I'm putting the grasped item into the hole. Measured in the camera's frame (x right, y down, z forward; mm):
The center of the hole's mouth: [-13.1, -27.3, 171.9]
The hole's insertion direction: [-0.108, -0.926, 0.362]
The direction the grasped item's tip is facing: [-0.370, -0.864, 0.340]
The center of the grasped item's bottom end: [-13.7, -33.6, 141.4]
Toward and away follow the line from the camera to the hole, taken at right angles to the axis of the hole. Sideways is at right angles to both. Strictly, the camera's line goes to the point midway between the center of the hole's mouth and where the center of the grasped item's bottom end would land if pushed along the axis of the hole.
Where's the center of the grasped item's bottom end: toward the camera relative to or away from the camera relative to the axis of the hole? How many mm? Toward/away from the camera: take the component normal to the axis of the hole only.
toward, 30.7 mm

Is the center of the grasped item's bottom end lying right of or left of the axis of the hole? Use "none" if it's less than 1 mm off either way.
left

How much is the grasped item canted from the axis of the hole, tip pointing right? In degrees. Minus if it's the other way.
-16
